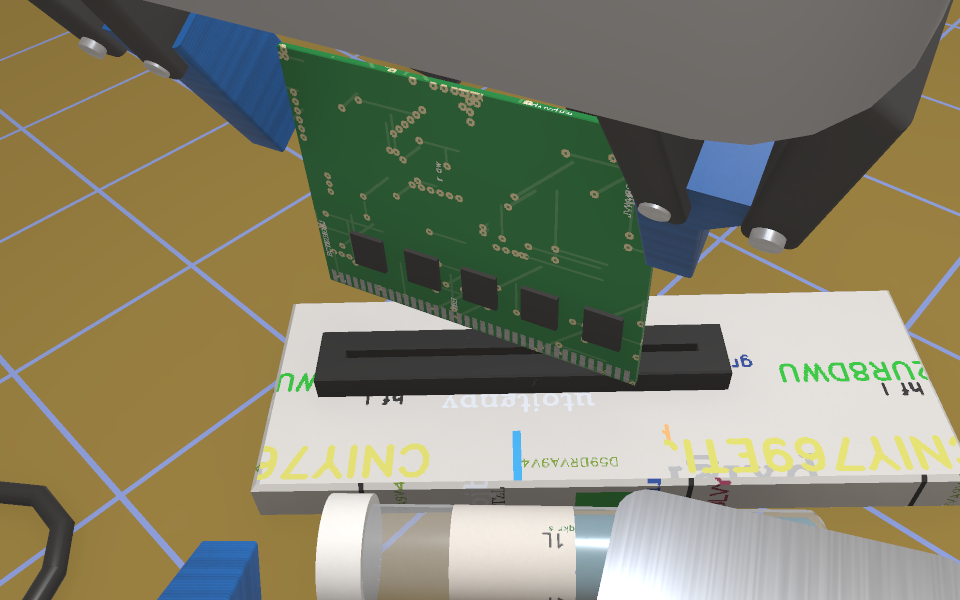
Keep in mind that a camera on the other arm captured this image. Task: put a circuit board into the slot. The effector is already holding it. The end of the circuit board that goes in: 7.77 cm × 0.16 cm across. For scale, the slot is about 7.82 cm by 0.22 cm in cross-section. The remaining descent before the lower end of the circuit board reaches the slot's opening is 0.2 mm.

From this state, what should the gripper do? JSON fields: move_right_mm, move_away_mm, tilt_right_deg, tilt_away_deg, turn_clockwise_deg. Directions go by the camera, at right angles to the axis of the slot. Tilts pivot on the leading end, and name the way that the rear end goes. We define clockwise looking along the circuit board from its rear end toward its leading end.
{"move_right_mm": 10.3, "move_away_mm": -7.6, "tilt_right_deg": 0, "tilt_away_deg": 0, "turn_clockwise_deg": -27}
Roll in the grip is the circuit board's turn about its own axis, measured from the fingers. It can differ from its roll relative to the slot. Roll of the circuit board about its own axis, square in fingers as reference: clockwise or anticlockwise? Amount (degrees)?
0°
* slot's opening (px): (520, 350)
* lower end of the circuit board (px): (473, 327)
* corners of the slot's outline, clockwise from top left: (351, 350), (691, 343), (693, 351), (349, 357)
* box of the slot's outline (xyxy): [349, 343, 693, 357]
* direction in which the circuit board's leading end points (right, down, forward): [0.04, 0.70, 0.71]
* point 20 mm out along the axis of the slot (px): (519, 286)
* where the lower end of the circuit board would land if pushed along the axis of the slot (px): (473, 327)
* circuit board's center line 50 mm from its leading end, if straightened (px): (461, 144)
